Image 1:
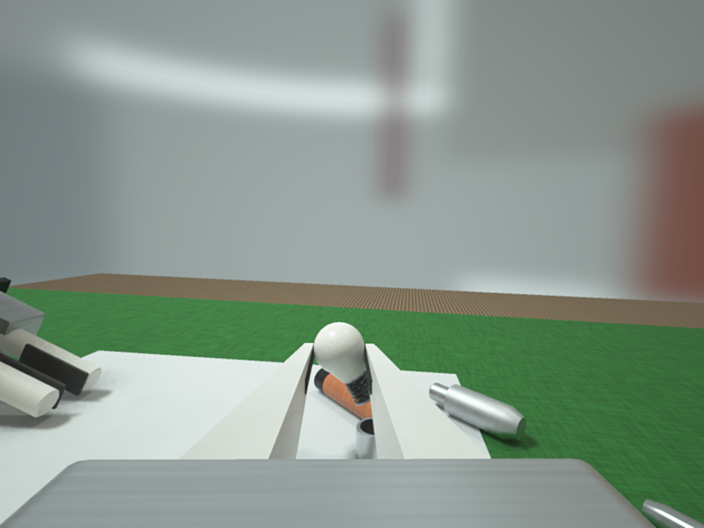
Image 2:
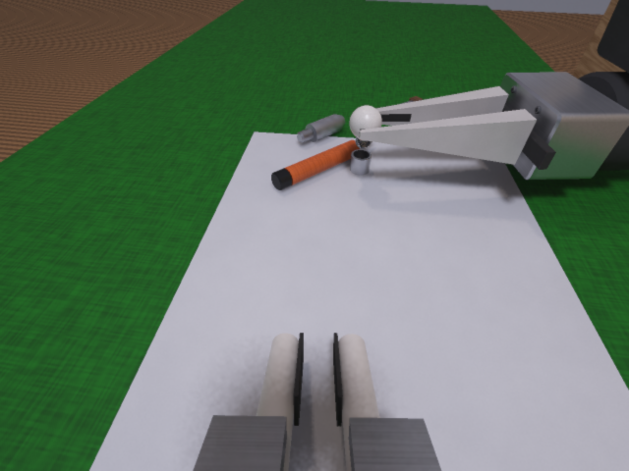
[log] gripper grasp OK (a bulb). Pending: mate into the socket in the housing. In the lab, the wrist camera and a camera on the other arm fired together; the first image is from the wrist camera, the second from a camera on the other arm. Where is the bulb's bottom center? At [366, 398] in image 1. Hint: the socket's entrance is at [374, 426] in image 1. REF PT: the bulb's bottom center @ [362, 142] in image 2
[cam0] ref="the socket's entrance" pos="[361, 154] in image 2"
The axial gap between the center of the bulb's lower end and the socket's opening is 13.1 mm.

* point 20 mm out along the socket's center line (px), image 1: [376, 384]
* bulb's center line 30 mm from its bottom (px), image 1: [334, 340]
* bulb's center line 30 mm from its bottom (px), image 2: [366, 119]
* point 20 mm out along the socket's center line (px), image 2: [364, 131]
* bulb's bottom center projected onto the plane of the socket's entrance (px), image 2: [361, 156]
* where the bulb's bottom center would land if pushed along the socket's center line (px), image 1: [366, 425]
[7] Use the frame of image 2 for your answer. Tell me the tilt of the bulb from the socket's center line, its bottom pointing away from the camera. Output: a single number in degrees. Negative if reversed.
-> 30.6
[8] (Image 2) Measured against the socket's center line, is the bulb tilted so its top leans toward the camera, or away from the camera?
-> toward
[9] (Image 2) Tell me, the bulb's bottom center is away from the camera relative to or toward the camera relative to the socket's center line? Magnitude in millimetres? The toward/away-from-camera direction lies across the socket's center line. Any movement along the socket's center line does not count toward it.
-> toward, 4.0 mm
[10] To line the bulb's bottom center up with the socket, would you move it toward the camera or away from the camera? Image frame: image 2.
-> away
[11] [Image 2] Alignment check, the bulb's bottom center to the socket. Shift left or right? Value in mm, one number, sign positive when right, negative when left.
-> 0.0
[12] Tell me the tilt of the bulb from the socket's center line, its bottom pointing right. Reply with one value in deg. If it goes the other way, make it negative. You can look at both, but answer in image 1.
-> 30.5
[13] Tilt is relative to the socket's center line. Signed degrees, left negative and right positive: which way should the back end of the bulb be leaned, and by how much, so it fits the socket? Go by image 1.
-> +30.5°
